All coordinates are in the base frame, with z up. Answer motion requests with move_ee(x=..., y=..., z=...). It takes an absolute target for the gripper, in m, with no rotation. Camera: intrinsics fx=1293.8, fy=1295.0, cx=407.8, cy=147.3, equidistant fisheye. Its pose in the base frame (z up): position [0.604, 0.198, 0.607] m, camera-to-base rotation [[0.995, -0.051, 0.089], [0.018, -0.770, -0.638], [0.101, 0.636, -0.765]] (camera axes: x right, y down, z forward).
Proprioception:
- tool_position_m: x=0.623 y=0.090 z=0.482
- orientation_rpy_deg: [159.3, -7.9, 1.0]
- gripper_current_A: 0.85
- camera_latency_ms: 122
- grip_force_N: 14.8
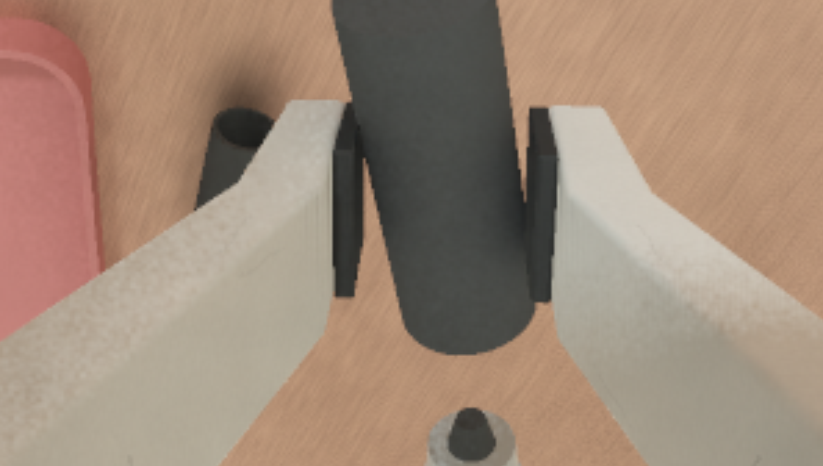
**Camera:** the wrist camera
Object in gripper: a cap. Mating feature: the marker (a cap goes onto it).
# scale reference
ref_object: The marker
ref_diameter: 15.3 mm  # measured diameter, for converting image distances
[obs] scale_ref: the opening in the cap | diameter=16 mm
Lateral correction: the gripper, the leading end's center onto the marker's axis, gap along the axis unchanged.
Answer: move_ee(x=0.623, y=0.090, z=0.482)

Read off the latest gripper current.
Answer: 0.85 A
